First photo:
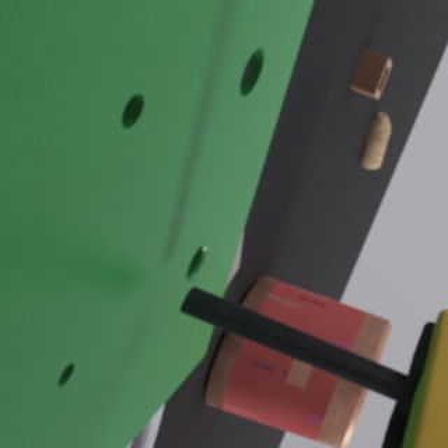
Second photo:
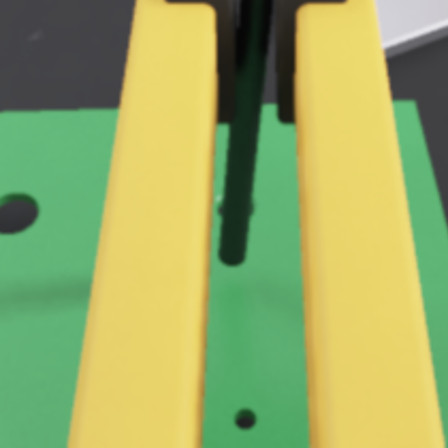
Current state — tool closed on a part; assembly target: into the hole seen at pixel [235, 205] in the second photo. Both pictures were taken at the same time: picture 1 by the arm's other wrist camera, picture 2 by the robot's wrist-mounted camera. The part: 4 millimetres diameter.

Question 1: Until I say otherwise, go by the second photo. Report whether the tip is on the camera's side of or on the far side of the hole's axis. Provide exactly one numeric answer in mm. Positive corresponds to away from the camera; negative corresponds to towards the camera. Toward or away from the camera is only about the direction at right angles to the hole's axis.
-12.2
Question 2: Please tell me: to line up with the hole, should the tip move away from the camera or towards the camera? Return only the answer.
Away
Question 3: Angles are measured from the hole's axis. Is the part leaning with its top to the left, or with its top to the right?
Top to the right
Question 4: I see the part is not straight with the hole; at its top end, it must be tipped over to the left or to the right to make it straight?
It must be tipped to the left.
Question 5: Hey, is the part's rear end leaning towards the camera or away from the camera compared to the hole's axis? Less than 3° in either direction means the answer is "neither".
neither
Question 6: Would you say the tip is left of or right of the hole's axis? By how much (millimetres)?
0.4 mm left
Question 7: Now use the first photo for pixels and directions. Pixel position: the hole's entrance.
[196, 262]
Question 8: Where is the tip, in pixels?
[187, 299]
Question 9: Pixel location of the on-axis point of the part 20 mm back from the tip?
[314, 351]
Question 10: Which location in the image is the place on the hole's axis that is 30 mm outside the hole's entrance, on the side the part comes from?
[369, 323]
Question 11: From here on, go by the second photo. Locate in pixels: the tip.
[232, 254]
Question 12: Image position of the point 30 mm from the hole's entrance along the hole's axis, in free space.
[236, 55]
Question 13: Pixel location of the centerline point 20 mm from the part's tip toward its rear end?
[241, 153]
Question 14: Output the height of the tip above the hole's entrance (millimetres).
4.1
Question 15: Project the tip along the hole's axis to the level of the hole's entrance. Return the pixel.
[232, 274]
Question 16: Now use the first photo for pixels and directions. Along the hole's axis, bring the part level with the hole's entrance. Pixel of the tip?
[160, 289]
